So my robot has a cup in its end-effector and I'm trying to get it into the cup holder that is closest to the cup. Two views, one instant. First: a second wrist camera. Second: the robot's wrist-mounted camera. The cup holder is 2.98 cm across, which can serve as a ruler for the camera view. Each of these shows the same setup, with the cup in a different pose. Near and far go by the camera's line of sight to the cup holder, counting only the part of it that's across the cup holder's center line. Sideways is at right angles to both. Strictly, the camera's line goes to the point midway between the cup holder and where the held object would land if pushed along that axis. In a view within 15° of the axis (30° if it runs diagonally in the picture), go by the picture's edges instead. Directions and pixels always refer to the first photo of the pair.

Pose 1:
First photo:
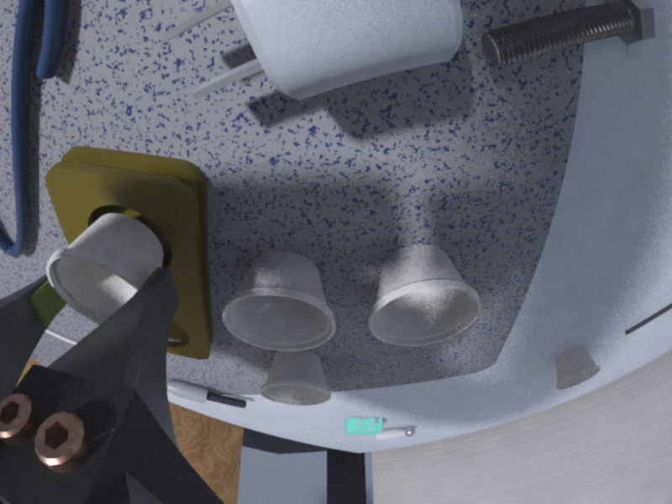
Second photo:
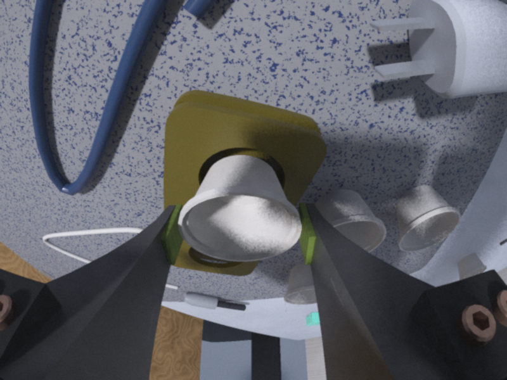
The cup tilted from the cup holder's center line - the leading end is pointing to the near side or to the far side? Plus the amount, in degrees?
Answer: 0.0 deg
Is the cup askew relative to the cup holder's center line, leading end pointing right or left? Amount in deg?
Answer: 0.0 deg
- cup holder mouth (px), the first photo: (128, 243)

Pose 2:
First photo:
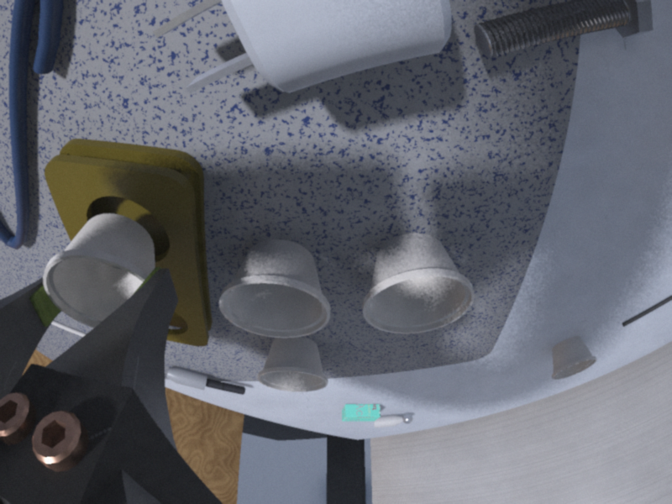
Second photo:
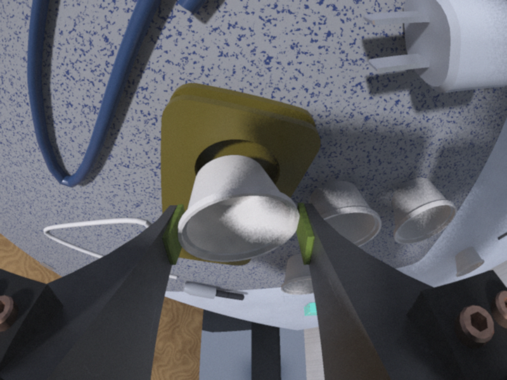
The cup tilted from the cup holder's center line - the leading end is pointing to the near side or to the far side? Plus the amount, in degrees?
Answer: 8.8 deg to the far side
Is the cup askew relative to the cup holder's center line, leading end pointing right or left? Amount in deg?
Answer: 7.2 deg left
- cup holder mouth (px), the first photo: (126, 233)

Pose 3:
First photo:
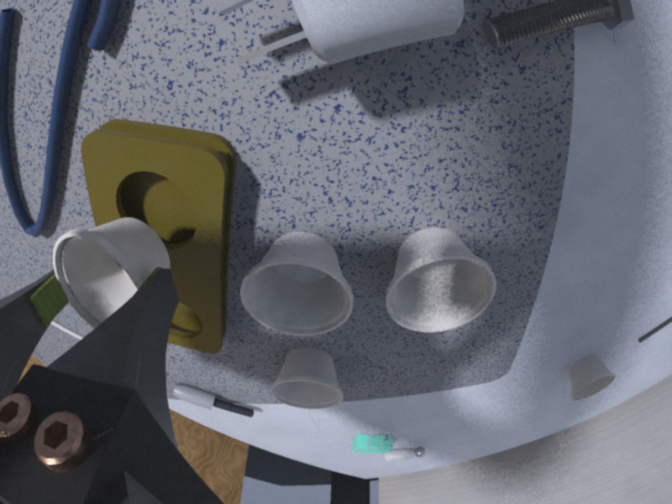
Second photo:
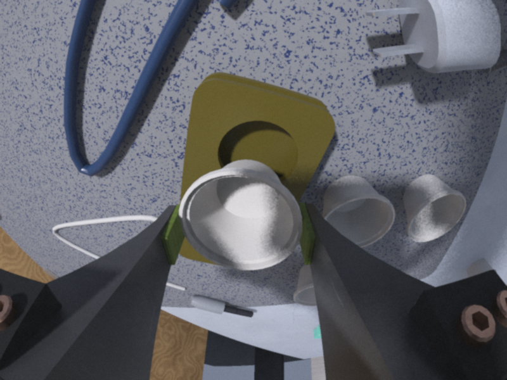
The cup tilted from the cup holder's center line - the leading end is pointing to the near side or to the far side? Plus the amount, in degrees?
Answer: 4.2 deg to the far side
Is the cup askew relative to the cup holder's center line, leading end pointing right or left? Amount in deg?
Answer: 10.7 deg right
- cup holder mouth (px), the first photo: (154, 213)

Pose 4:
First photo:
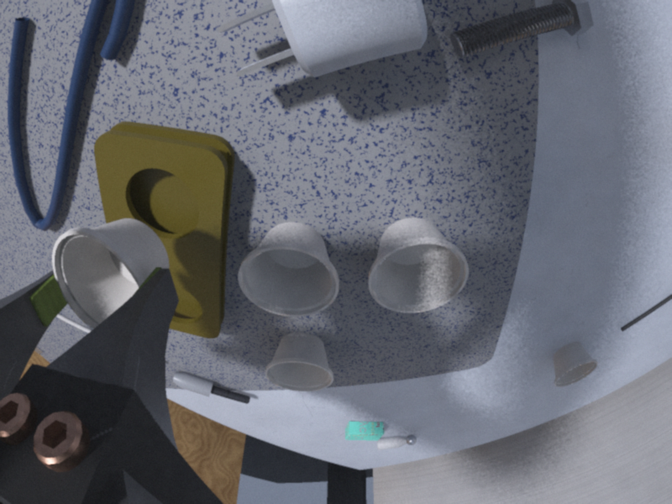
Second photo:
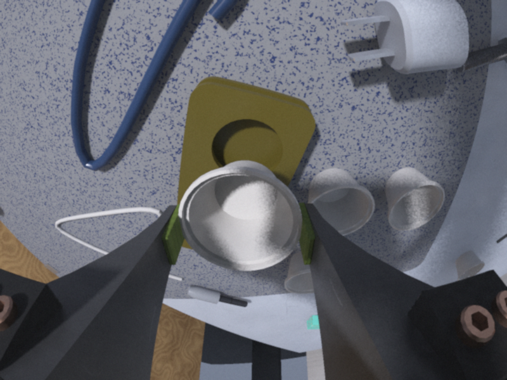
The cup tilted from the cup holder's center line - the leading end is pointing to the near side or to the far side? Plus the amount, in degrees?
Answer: 6.7 deg to the far side
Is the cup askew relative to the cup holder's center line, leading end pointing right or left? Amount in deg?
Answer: 11.7 deg right
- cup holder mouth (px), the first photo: (160, 206)

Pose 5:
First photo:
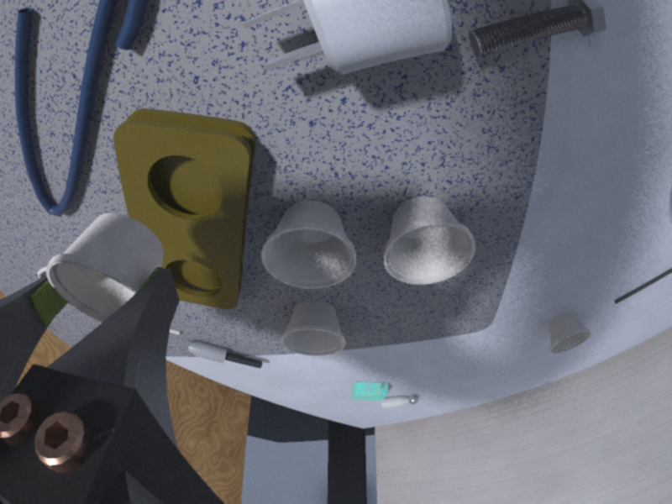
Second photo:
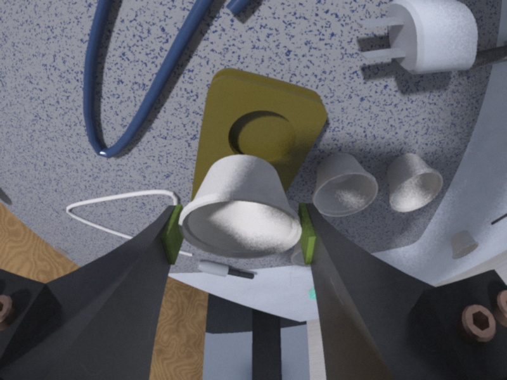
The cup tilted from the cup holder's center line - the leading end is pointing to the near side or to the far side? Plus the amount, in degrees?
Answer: 2.4 deg to the near side
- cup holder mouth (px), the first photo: (183, 190)
